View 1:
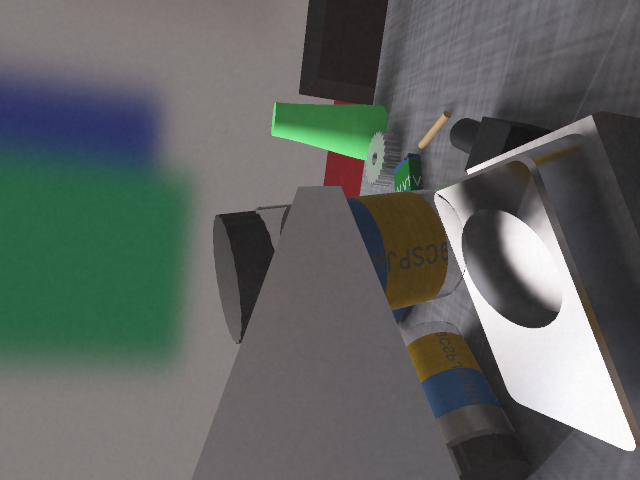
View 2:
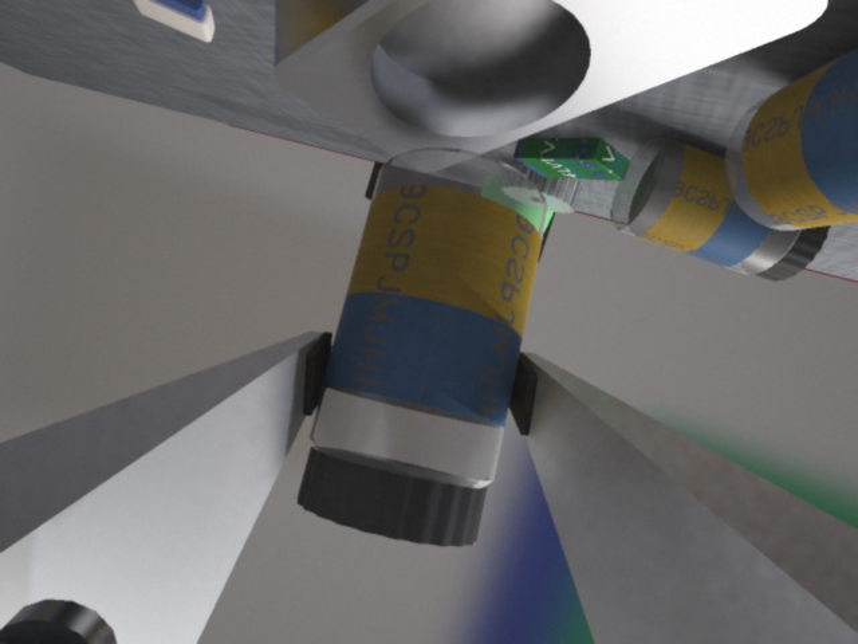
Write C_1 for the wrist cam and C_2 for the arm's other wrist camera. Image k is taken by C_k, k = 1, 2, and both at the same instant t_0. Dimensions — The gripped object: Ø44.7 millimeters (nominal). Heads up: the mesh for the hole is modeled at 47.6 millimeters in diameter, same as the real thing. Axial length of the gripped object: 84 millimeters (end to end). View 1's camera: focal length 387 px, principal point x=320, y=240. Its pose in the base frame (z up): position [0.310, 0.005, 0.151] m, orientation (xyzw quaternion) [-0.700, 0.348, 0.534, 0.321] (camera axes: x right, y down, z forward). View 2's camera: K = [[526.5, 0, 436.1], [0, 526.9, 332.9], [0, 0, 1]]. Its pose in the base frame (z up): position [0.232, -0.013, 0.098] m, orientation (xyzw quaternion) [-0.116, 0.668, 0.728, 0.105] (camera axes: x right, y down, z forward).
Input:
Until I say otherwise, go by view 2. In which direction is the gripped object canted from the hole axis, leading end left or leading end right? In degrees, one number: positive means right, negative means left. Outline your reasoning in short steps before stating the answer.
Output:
Leading end at x=463, y=191
50 mm back along its center line: x=420, y=377
If it were straight, that would be at x=473, y=382
The difference has a component of 52.1 px left
At about 4.07 px/mm, that's 52.1 / 4.07 = 12.8 mm
Its tail end leans asin(12.8 / 50) = 15° that way, so its leading end points right
Final answer: 15

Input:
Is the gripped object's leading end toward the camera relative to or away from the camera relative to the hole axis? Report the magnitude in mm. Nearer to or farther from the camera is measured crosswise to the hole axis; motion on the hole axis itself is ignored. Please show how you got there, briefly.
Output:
View 2: leading end at x=463, y=191, hole at x=479, y=77
View 1: leading end at x=430, y=243, hole at x=504, y=268
Let g be the gap along the axis, d the offset away from view 2's camera, and s the offset to the right in view 2
s ≈ -5.2 mm
In view 2 it looks 26.5 mm out along the axis: 0.81 g + 0.59 d + 0.01 s = 26.5
In view 1 it looks -21.7 mm across the axis (down is positive): -0.73 d + 0.69 s = -21.7
Solving: g = 14.7 mm, d = 24.8 mm
Final answer: Away, 24.8 mm

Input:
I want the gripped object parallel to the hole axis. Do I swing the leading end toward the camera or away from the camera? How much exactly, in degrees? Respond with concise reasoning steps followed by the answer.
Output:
If it were straight, the gripped object would be seen about 65° from end-on
It's seen about 64° from end-on
Its tail end leans 65 - 64 = 1° toward the camera, so its leading end points away from the camera
Final answer: Toward, 1°

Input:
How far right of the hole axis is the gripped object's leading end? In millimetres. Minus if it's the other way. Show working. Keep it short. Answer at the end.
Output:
Leading end at x=463, y=191, hole at x=479, y=77
Gap along the axis ≈ 14.8 mm
Pushed straight in, it lands at x=461, y=140
Its miss has a component of 21.2 px left
Scale that way ≈ 4.11 px/mm
Offset = 21.2 / 4.11 = 5.2 mm
Final answer: -5.2
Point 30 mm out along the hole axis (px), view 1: x=438, y=299
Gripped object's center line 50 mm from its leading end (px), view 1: x=319, y=262
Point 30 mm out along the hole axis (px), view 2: x=486, y=205
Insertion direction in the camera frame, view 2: [-0.04, -0.98, 0.18]
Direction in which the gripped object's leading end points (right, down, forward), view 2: [0.22, -0.96, 0.18]
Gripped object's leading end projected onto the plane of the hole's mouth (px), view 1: x=459, y=231
